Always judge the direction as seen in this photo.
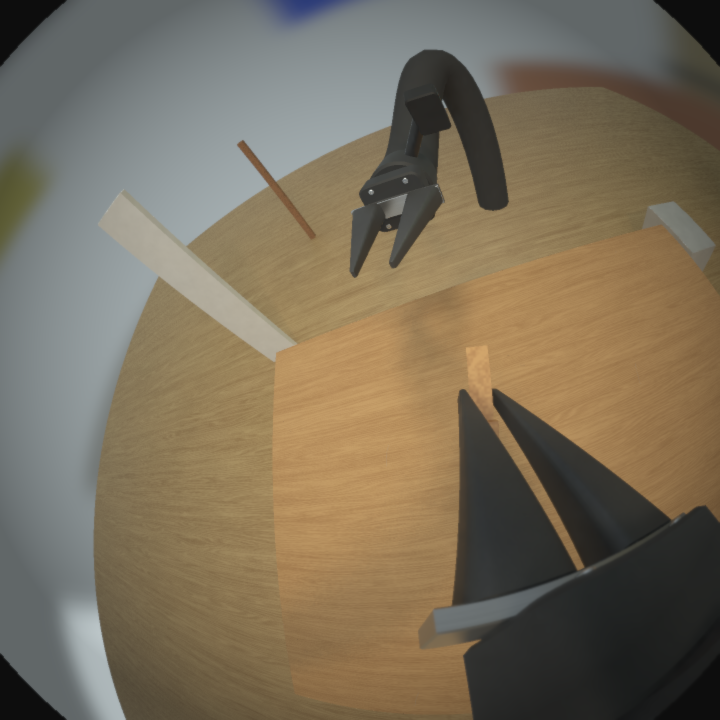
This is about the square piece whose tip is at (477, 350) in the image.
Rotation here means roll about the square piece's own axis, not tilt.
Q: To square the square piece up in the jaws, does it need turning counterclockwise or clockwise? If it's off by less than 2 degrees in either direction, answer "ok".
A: Clockwise
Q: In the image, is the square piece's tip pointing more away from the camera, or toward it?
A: Away
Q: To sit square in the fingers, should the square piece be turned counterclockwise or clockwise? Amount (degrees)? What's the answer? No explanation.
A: Clockwise, 25.5 degrees
